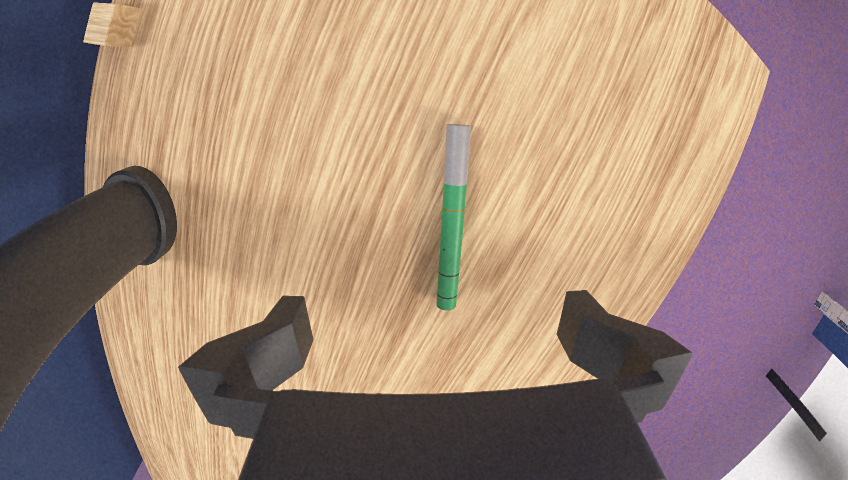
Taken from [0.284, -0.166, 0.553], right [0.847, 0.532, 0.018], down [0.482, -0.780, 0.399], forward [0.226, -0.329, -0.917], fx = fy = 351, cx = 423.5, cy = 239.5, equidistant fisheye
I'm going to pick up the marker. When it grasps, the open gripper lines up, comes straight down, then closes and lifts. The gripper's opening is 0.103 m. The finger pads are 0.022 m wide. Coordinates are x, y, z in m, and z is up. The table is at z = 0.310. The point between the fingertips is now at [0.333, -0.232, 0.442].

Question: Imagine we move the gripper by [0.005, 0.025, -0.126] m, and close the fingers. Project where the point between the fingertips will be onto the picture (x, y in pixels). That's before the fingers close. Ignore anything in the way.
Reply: [452, 188]

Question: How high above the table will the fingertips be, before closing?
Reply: 0.006 m

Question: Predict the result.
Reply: It's held firmly, and lifts cleanly.

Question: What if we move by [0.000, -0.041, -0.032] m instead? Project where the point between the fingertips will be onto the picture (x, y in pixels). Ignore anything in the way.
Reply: [390, 337]

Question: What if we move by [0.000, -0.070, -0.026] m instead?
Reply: [365, 377]
